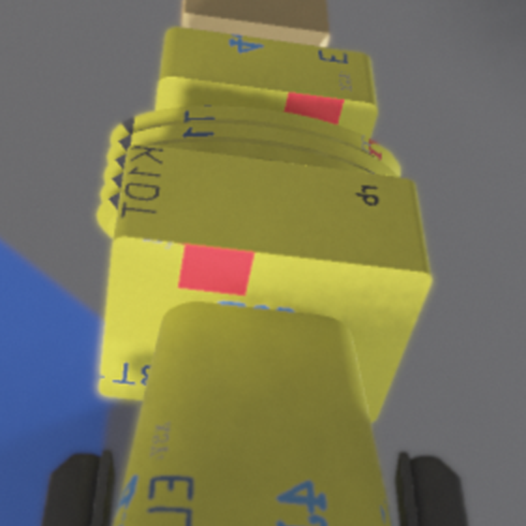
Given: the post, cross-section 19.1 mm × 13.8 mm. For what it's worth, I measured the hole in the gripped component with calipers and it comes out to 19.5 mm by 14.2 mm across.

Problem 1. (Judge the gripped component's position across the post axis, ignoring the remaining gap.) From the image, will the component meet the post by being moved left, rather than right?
Yes
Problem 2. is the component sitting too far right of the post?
yes
